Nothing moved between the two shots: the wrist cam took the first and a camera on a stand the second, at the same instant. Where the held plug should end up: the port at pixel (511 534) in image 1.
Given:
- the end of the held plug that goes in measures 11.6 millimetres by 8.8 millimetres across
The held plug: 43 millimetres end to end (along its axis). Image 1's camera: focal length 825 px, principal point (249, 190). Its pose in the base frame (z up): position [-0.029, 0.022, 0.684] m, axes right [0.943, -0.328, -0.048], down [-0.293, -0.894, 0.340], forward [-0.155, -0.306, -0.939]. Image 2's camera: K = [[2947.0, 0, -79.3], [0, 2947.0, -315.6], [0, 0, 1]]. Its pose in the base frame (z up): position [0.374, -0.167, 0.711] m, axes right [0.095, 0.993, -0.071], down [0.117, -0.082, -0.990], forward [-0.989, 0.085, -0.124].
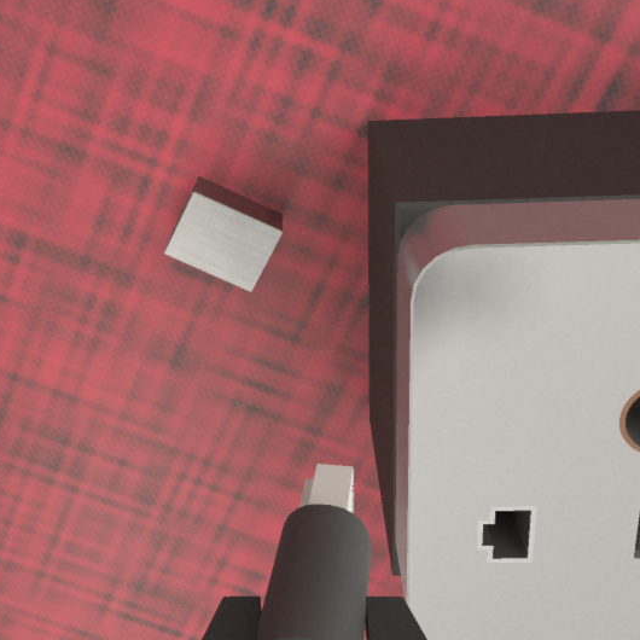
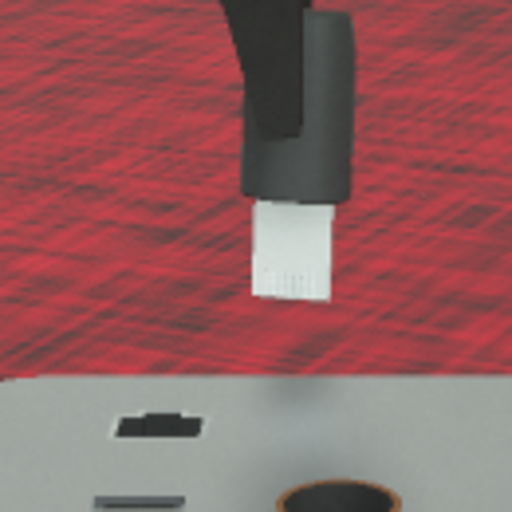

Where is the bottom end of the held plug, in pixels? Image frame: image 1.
(335, 492)
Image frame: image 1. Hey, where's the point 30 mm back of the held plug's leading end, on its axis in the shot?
(315, 612)
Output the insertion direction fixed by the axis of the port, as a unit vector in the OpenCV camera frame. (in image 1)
[0.05, -0.34, 0.94]
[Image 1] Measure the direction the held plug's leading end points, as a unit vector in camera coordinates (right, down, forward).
[0.20, -0.26, 0.94]
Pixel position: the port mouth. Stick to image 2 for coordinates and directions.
(159, 427)
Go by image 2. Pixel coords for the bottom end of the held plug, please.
(291, 294)
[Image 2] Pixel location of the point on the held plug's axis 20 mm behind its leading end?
(296, 163)
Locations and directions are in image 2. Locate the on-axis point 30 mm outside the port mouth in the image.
(146, 223)
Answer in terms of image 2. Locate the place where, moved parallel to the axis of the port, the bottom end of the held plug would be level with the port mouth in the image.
(293, 341)
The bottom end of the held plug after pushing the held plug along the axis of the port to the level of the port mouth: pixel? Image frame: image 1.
(333, 466)
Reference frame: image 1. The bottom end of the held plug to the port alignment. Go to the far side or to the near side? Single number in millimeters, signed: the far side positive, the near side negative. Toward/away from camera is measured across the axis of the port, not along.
23.2
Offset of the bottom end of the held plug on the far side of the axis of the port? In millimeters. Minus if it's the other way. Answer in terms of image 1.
-23.2
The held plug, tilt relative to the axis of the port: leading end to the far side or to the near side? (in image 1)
Far side
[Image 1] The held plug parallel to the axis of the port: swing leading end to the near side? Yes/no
Yes
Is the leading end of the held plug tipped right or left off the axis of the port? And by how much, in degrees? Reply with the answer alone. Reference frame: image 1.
Right, 7.5°
